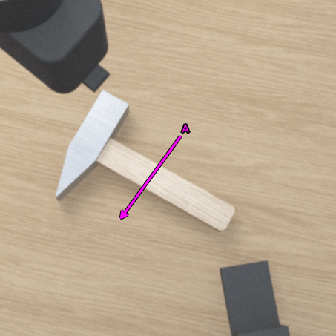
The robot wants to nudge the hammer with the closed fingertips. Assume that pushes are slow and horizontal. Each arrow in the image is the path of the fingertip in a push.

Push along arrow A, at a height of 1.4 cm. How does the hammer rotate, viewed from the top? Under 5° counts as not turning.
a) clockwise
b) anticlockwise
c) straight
a
